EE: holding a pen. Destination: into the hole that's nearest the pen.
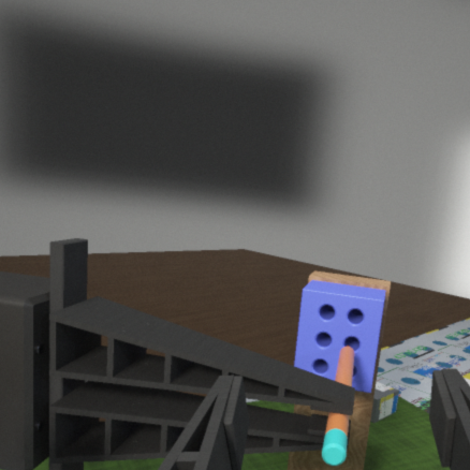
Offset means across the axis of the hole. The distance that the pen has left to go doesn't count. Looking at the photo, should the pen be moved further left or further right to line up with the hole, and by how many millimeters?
Further right, 1.8 mm

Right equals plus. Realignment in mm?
1.8 mm

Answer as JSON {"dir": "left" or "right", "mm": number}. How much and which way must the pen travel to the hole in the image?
{"dir": "right", "mm": 1.8}

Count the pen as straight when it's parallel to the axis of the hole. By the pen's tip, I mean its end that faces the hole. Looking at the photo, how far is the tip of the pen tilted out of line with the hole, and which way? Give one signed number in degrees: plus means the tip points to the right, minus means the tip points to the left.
-3°

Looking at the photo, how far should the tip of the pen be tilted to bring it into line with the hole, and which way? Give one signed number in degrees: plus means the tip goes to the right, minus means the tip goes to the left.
3°

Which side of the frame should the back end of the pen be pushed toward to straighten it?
Left
